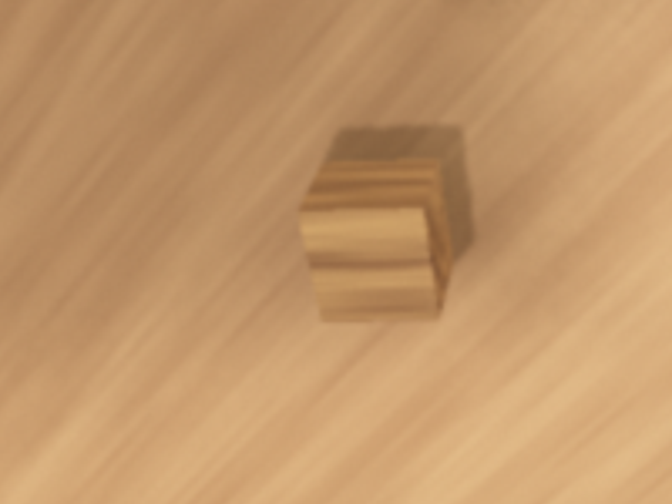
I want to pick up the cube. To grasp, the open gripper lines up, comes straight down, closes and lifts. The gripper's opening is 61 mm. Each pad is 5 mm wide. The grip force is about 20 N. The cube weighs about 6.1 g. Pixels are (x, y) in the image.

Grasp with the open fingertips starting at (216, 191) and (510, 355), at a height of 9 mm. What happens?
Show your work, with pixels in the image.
Way in: clear.
The fingers overlap it by 12 mm from their tips.
They only catch its edge, so the first finger pushes it aside.
Answer: A finger catches its edge, and pushes it aside.
